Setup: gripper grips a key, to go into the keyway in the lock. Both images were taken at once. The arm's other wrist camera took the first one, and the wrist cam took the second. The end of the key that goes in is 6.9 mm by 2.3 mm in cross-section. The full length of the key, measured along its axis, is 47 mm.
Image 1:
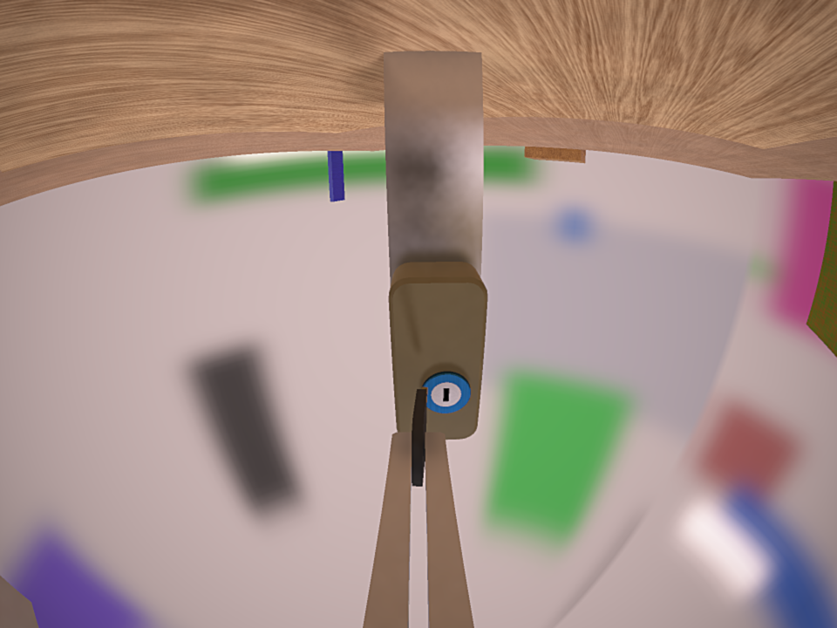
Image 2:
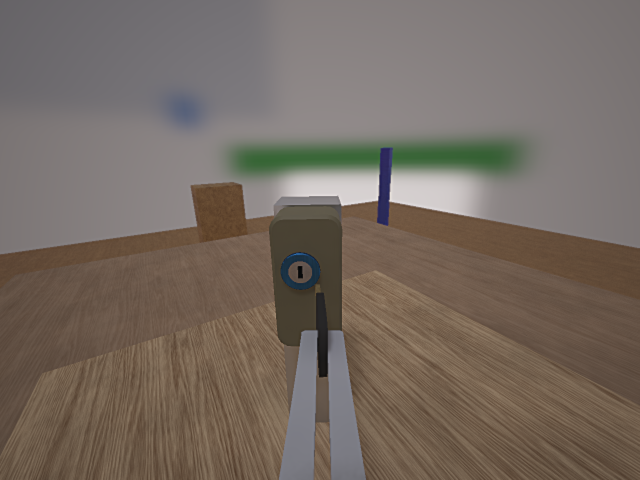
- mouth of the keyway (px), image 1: [446, 394]
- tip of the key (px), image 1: [424, 389]
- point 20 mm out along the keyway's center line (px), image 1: [449, 424]
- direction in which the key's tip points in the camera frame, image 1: [0.07, -0.28, 0.96]
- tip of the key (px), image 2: [317, 286]
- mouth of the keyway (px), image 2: [300, 272]
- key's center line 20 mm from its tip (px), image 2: [319, 311]
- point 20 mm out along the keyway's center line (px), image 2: [296, 290]
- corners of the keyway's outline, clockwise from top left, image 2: [297, 266], [302, 266], [302, 278], [298, 278]
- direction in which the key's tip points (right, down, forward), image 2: [-0.07, -0.41, 0.91]
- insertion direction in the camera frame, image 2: [0.00, -0.31, 0.95]
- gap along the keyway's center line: 4 mm
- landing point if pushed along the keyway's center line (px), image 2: [317, 282]
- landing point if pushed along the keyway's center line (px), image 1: [424, 383]
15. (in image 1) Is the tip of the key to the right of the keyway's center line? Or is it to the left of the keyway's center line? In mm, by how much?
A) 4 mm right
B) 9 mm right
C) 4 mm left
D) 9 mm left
D
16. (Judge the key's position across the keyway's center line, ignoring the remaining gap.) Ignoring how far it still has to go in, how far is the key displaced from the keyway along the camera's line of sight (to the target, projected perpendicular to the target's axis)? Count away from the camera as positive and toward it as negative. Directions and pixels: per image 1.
-7 mm
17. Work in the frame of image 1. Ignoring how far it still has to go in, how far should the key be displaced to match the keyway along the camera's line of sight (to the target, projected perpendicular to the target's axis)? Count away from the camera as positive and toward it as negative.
+7 mm
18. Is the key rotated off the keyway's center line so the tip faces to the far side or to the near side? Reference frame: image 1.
far side
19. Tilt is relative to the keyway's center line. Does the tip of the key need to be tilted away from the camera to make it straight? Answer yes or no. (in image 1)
no
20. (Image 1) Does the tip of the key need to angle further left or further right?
Further left
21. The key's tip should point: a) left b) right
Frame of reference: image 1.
a
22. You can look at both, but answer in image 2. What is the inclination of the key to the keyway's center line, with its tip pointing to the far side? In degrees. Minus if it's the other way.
-6
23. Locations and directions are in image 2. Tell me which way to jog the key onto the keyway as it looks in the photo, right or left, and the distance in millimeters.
Left, 10 millimeters
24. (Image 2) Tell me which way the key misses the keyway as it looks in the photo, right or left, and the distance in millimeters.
Right, 10 millimeters
